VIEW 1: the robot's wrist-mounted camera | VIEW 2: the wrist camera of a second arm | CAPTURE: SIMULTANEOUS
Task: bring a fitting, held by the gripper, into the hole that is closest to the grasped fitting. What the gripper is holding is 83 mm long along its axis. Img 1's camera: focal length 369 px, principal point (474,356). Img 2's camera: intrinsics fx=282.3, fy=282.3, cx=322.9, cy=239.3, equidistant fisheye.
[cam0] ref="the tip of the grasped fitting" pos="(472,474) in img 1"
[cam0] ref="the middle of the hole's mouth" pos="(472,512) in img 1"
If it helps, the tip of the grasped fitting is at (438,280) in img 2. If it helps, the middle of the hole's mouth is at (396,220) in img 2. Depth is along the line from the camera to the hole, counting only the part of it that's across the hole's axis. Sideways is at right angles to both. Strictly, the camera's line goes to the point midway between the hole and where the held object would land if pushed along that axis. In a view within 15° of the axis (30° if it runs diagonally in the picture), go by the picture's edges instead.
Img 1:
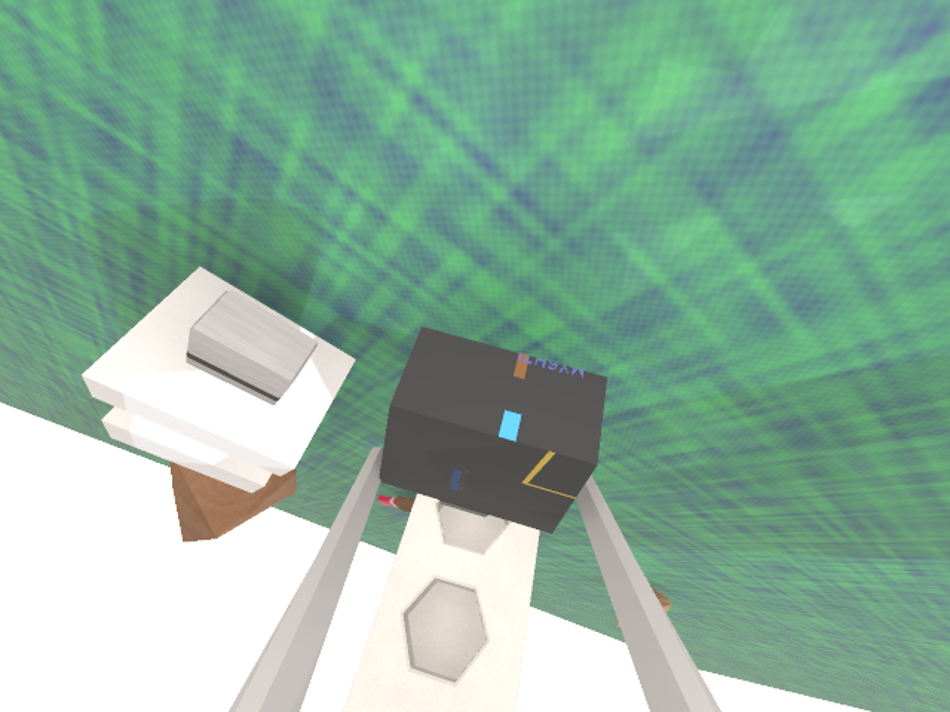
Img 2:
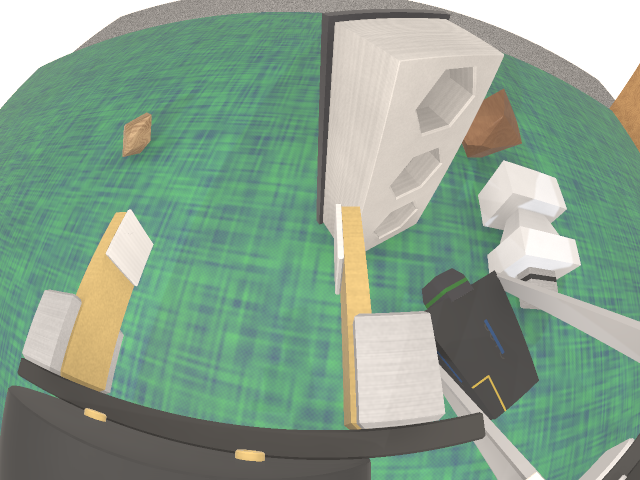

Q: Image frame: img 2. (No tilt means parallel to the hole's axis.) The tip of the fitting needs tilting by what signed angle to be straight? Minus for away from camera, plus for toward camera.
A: +11°
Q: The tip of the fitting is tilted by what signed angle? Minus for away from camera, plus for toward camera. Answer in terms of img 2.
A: -11°
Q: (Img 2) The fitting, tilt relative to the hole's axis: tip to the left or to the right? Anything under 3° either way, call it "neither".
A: neither
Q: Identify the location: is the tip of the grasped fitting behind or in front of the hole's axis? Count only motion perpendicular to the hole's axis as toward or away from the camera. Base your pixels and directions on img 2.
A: Behind
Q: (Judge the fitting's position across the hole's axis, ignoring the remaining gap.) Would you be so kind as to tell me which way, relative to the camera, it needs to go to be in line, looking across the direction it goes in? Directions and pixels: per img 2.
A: Toward the camera
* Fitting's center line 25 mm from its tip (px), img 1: (477,459)
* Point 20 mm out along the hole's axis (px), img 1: (471,499)
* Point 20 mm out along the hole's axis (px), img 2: (415,246)
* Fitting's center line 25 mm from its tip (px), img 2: (460,316)
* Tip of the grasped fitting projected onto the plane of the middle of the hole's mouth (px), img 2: (395,222)
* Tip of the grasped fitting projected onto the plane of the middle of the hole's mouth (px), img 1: (472,507)
